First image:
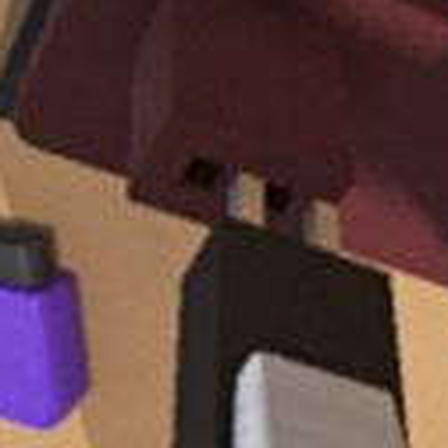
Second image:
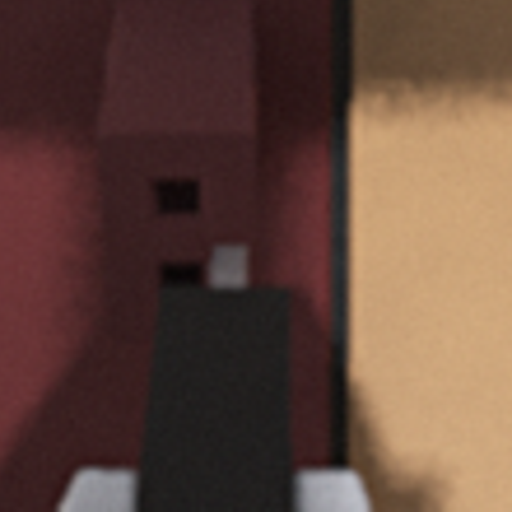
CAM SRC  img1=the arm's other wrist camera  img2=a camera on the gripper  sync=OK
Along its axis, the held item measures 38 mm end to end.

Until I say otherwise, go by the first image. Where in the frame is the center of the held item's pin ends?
[284, 199]
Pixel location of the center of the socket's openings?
[240, 187]
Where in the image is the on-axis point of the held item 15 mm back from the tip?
[286, 308]
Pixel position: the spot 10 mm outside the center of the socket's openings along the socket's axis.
[242, 254]
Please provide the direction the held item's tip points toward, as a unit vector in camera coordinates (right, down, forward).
[-0.02, -0.73, 0.68]
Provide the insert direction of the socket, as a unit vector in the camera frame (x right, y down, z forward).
[-0.05, -0.72, 0.69]
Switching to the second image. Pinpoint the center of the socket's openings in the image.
[180, 242]
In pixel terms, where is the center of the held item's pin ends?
[230, 302]
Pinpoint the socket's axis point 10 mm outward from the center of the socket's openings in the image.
[177, 312]
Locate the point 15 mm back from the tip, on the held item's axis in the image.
[225, 416]
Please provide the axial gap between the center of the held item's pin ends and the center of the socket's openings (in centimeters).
0.48 cm
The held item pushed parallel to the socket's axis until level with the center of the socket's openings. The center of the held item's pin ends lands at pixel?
[230, 269]
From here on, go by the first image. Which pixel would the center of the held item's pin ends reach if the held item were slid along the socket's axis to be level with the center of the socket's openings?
[281, 168]
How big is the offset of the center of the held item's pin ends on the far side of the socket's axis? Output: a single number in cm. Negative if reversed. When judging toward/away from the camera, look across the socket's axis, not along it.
-0.22
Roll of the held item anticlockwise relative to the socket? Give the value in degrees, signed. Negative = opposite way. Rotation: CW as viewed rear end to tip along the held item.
0
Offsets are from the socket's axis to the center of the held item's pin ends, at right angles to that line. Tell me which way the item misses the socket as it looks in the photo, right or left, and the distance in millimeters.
Right, 4.3 millimeters
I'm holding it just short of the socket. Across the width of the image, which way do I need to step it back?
To the left.
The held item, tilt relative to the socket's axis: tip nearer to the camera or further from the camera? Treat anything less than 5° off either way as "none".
none
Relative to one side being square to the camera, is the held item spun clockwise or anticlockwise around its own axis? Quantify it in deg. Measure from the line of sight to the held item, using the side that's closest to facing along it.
clockwise, 27°
